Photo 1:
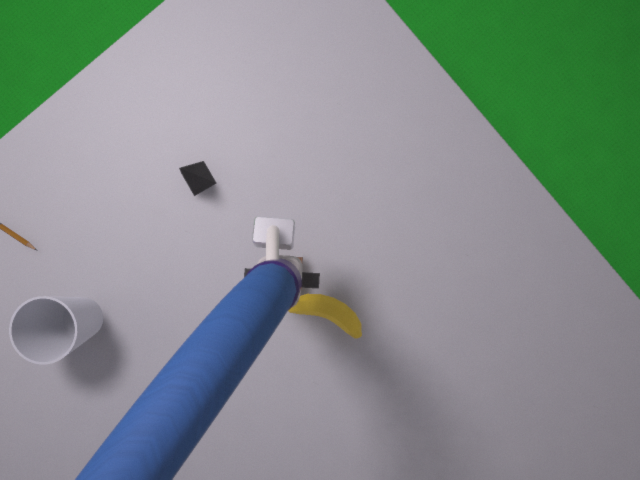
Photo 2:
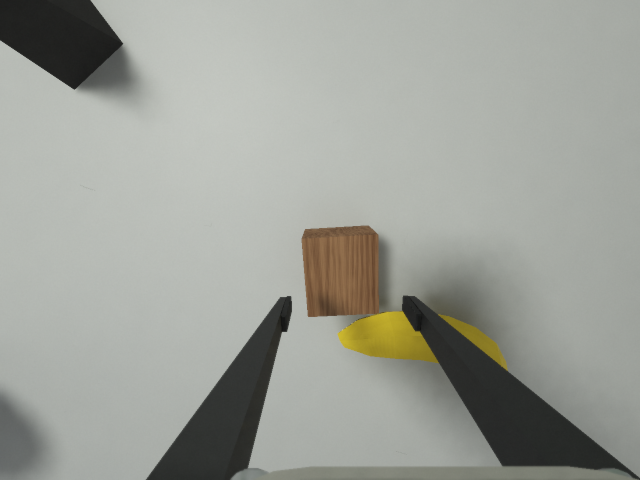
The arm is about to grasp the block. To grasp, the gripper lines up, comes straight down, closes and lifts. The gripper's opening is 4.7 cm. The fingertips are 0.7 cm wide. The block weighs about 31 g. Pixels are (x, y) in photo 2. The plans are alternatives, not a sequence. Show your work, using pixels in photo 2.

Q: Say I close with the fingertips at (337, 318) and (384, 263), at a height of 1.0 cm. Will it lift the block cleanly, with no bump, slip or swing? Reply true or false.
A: Way in: clear.
The fingers overlap it by 1.8 cm from their tips.
They meet a corner or a slope.
That's too steep for friction to hold.
Answer: false

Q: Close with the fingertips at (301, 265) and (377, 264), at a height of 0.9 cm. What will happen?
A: Way in: clear.
The fingers overlap it by 1.9 cm from their tips.
Width at the pads: 4.0 cm
Once gripped, the pads press on it head-on.
Weight: about 31 g
Center of mass: (339, 268), 0.1 cm horizontally from the middle of where it's gripped
The pads can hold that.
Answer: It's held firmly, and lifts cleanly.

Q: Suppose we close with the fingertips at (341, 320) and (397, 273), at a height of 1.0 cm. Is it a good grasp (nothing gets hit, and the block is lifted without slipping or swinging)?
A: Way in: clear.
The fingers overlap it by 1.7 cm from their tips.
They meet a corner or a slope.
That's too steep for friction to hold.
Answer: No

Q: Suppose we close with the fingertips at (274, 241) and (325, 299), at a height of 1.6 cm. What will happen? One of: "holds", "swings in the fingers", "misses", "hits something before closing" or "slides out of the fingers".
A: Way in: a finger hits the block at (331, 307).
Answer: hits something before closing

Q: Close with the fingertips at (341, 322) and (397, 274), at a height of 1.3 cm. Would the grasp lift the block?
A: Way in: clear.
The fingers overlap it by 1.4 cm from their tips.
They meet a corner or a slope.
That's too steep for friction to hold.
Answer: No

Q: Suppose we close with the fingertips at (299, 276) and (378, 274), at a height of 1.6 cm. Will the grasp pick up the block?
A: Way in: clear.
The fingers overlap it by 1.1 cm from their tips.
Width at the pads: 3.9 cm
Once gripped, the pads press on it head-on.
Weight: about 31 g
Center of mass: (339, 268), 0.3 cm horizontally from the middle of where it's gripped
The pads can hold that.
Answer: Yes.

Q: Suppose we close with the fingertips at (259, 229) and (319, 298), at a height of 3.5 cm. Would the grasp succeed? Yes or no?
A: Way in: clear.
Between the pads: nothing. They close 0.8 cm short of it.
Answer: No

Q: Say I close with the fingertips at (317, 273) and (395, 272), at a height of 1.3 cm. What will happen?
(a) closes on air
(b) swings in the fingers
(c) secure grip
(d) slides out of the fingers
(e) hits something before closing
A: Way in: a finger hits the block at (314, 288).
Answer: e
